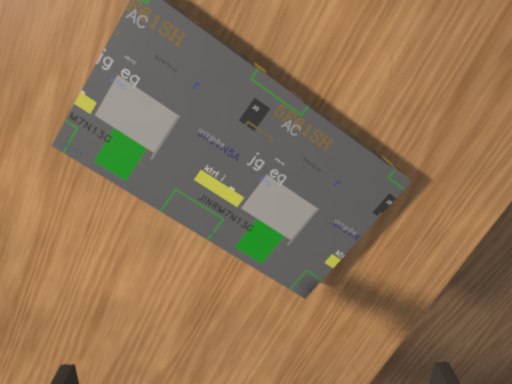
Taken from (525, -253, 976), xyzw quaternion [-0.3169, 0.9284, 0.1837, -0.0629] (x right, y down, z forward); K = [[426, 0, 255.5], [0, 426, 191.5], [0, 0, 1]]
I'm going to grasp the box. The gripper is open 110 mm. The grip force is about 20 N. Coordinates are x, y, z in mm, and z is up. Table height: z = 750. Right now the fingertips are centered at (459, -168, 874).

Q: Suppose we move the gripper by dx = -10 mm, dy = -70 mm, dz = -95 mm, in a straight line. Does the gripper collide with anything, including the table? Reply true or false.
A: false

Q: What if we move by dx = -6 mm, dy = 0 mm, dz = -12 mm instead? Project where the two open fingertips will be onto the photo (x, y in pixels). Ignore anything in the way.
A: (109, 364) and (427, 362)

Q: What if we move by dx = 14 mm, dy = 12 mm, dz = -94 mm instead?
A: (115, 242) and (325, 240)

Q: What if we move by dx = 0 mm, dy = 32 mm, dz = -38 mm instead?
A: (77, 358) and (338, 356)
